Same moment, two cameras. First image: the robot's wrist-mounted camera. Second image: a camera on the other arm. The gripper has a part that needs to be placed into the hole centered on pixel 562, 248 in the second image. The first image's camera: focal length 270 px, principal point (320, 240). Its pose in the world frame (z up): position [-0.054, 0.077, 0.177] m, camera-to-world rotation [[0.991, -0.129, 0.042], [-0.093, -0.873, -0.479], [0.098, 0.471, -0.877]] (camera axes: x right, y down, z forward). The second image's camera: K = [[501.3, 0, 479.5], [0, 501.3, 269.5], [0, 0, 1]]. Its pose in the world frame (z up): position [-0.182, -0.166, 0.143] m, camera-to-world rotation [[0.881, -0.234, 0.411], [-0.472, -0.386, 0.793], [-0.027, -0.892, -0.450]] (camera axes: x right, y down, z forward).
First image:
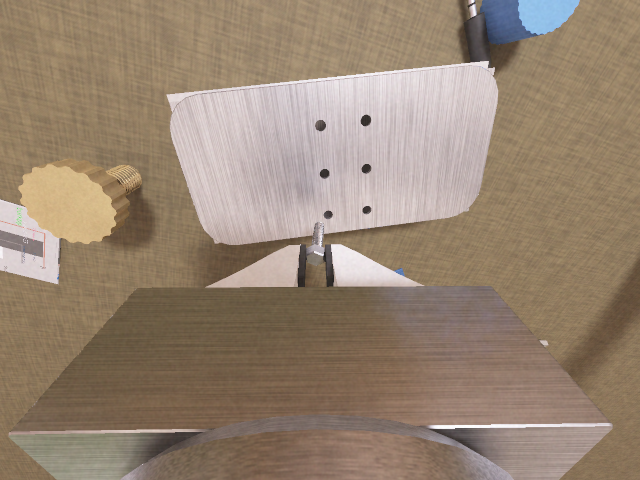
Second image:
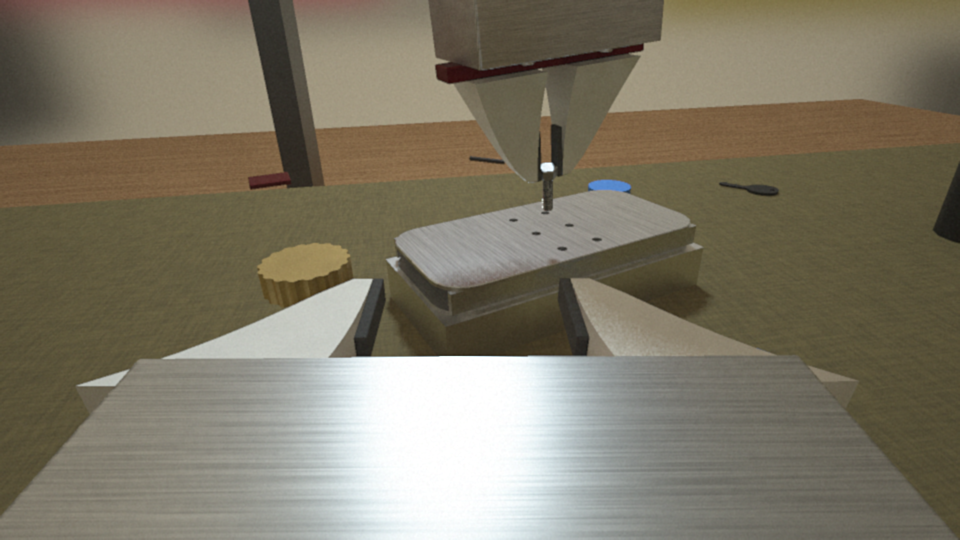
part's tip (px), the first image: (319, 225)
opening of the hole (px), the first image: (328, 214)
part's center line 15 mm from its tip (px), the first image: (316, 246)
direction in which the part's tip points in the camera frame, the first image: [0.08, -0.66, 0.75]
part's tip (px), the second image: (547, 208)
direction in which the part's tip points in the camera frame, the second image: [0.10, 0.73, 0.68]
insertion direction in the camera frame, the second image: [0.03, 0.89, 0.45]
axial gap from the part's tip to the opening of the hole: 21.1 mm
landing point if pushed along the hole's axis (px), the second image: (546, 248)
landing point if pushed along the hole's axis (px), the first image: (315, 209)

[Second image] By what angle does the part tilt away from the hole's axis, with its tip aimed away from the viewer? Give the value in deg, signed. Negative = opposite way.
+16.5

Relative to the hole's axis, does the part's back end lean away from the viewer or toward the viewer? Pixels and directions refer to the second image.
toward

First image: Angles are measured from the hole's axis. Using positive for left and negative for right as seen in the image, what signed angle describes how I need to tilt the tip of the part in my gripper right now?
13.1°

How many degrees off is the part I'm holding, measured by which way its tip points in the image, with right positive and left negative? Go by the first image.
13.1°
